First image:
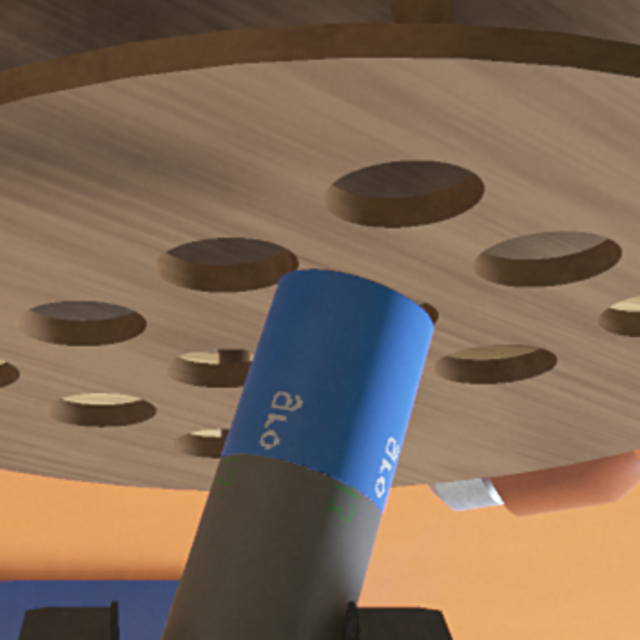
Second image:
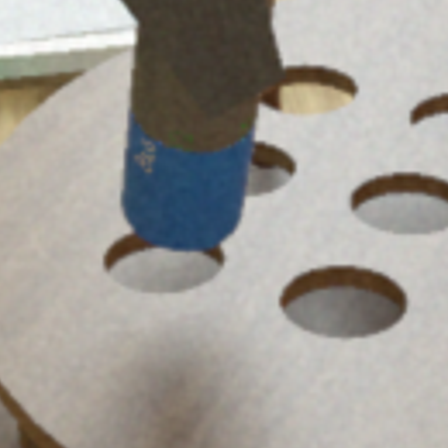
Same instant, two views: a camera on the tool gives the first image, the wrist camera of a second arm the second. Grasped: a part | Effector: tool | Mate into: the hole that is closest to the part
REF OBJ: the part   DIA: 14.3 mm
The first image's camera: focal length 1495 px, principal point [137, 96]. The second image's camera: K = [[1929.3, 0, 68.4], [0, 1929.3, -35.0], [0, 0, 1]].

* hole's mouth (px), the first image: [403, 195]
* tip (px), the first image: [355, 304]
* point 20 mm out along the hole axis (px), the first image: [423, 406]
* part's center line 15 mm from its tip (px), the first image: [308, 461]
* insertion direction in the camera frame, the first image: [0.00, -0.87, 0.48]
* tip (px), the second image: [181, 205]
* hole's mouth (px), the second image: [164, 258]
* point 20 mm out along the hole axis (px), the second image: [156, 113]
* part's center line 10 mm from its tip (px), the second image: [188, 148]
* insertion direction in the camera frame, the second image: [0.07, 0.91, 0.42]
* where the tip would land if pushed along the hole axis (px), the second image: [185, 279]
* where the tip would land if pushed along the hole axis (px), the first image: [347, 200]
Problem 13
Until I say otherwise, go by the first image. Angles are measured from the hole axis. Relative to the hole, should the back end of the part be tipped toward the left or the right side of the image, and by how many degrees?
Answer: Toward the right side, 19.4 degrees
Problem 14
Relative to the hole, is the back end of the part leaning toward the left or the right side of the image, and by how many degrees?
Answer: Toward the left side, 19.4 degrees
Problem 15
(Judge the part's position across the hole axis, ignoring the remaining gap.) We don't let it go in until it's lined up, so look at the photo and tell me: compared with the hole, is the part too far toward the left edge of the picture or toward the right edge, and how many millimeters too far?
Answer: Toward the left edge, 5 mm
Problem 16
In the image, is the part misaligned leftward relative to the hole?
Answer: Yes
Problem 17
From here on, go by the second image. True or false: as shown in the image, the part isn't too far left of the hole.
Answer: True
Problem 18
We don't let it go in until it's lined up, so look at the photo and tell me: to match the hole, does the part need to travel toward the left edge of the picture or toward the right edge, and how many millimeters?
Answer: Toward the left edge, 2 mm
